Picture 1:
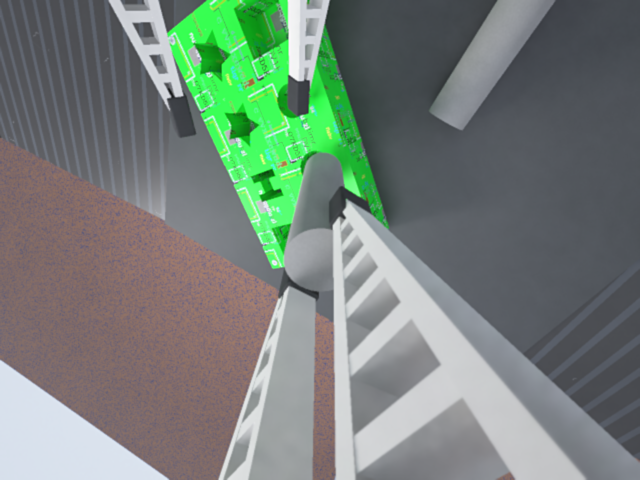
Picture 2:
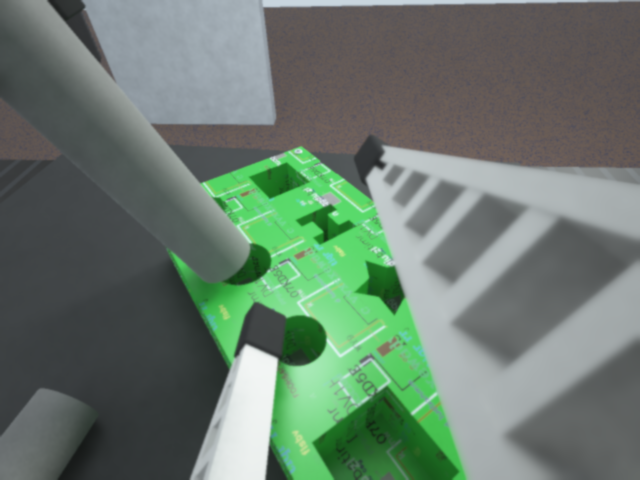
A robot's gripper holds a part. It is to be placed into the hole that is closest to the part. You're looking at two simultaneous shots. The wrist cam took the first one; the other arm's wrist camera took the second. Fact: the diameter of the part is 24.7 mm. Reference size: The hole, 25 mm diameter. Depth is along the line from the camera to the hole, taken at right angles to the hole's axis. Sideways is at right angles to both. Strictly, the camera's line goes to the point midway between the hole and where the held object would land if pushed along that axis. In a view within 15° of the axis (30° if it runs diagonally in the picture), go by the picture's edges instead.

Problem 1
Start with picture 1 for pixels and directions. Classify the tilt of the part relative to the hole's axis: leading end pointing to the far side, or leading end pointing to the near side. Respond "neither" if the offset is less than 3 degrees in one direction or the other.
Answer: far side

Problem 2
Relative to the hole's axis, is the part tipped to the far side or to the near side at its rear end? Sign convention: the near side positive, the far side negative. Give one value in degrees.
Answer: 17.1

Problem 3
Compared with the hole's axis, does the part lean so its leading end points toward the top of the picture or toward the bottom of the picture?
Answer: up

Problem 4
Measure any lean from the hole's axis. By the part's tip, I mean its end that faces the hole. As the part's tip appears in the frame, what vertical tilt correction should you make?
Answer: Tip tilted down

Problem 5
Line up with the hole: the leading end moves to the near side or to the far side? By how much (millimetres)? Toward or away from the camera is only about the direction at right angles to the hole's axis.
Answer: 6 mm to the far side

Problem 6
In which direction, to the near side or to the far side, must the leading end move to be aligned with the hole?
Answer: far side

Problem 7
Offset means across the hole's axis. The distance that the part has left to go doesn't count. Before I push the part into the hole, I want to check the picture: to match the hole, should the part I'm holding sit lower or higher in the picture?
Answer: higher
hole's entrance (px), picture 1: (316, 169)
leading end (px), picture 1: (323, 171)
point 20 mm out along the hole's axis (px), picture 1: (304, 176)
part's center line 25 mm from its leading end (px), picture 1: (323, 182)
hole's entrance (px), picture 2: (243, 262)
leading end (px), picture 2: (224, 258)
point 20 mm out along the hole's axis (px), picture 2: (234, 229)
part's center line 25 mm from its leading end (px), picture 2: (186, 219)
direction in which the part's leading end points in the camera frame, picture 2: [0.38, 0.62, 0.68]
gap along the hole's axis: 5 mm
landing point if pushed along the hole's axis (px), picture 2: (226, 266)
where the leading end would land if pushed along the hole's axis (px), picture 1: (326, 169)
